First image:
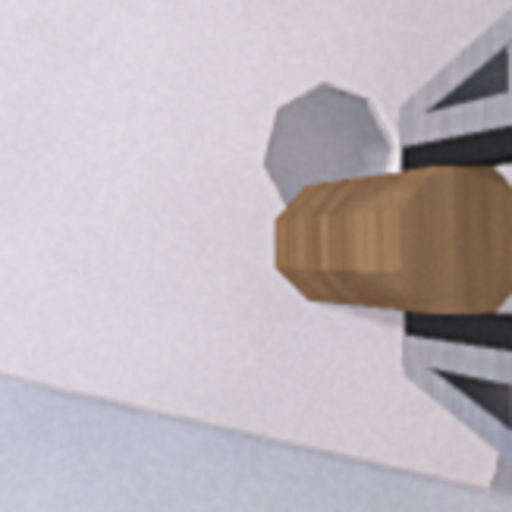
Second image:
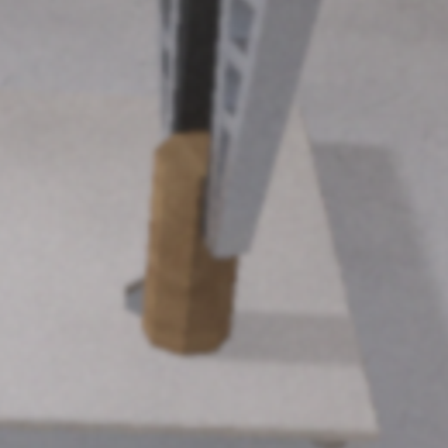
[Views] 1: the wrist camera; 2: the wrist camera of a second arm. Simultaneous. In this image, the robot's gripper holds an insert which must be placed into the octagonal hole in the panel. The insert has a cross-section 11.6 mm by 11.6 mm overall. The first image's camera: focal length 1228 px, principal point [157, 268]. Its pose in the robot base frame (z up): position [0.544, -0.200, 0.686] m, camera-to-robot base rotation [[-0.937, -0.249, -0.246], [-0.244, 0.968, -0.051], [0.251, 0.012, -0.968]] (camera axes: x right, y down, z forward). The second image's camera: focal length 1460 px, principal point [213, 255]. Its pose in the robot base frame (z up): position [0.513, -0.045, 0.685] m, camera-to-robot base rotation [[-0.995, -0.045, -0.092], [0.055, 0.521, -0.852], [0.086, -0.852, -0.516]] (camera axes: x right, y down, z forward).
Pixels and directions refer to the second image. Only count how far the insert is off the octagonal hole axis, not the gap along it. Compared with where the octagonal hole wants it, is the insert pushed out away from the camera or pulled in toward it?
Pulled in
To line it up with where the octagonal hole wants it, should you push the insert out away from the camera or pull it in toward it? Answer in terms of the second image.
Push out
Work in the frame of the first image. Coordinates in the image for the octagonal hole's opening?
[333, 155]
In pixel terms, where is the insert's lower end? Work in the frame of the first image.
[329, 242]
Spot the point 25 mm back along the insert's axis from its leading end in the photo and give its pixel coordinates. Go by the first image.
[449, 240]
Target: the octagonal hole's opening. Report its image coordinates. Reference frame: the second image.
[171, 298]
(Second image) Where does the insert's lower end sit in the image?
[186, 331]
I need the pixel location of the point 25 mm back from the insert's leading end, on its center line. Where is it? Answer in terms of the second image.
[200, 173]
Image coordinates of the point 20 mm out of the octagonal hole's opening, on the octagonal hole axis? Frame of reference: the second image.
[182, 176]
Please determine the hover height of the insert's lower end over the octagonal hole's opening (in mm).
0.2 mm
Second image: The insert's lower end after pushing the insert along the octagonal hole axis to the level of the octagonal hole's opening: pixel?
[185, 332]
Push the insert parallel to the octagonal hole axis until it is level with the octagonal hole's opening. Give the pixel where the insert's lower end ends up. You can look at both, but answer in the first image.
[328, 242]
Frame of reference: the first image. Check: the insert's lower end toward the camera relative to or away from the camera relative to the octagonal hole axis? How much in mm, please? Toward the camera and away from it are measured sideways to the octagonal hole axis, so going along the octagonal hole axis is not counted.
toward, 1.5 mm
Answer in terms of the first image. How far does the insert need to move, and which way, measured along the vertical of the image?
8.6 mm toward the top
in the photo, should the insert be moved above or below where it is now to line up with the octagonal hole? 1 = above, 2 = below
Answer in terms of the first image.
1
